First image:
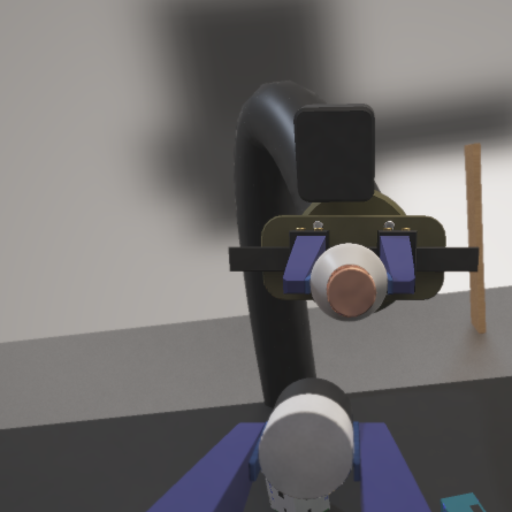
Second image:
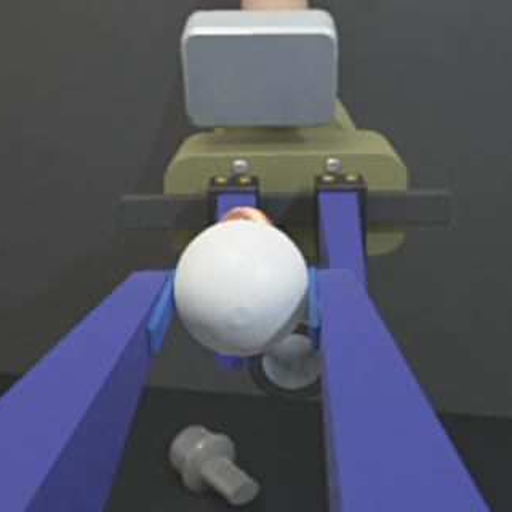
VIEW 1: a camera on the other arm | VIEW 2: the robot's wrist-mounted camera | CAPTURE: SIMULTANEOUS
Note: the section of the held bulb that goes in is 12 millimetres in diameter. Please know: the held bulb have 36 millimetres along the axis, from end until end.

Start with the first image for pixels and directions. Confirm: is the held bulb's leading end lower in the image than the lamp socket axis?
No

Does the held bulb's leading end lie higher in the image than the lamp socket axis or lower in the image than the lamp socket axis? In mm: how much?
Higher, 29.1 mm

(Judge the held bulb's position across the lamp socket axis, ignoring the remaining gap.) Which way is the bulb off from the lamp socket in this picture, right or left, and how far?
Right, 9.2 mm

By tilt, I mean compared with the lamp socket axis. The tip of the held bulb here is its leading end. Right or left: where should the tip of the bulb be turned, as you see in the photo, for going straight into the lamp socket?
left

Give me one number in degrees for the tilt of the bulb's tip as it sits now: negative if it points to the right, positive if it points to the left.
-2°

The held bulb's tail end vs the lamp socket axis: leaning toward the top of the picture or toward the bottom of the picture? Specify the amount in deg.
Down, 1°
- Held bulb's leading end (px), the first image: (351, 292)
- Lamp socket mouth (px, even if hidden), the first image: (313, 415)
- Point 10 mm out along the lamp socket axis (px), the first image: (316, 401)
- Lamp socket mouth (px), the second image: (293, 361)
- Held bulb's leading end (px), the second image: (244, 235)
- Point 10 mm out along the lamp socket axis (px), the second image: (294, 386)
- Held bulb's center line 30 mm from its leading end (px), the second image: (241, 298)
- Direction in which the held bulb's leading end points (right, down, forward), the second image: [-0.06, -0.27, 0.96]
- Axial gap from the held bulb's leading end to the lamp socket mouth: 3.1 mm
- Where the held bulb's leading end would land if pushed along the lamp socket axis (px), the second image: (245, 230)
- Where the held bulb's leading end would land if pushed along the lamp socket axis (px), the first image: (351, 294)
